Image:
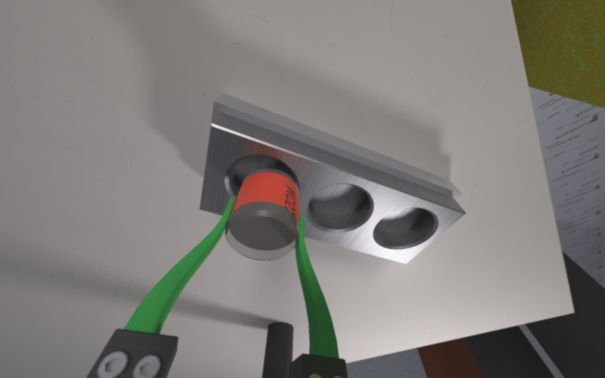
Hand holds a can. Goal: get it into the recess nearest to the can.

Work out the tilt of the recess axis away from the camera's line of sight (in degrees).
39 degrees
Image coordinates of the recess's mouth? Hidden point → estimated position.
[262, 187]
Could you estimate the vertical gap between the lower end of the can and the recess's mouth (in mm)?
2 mm
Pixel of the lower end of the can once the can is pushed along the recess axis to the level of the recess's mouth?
[271, 189]
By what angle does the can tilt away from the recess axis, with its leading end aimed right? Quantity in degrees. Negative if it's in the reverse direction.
-1
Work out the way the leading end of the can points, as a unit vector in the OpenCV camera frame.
[-0.01, -0.59, 0.81]
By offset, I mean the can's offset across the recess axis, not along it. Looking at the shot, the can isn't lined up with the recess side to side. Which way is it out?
Right
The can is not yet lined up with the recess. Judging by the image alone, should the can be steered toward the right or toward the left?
Toward the left
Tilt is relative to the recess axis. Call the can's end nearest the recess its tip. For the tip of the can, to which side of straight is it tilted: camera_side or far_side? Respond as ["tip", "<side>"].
["tip", "far_side"]
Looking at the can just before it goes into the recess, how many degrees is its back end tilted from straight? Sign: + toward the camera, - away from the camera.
+2°
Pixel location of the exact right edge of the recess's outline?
[295, 194]
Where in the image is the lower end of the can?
[270, 191]
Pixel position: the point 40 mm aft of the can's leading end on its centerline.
[262, 236]
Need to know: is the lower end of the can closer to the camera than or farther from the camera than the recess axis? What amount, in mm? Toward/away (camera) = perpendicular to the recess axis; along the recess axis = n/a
0 mm
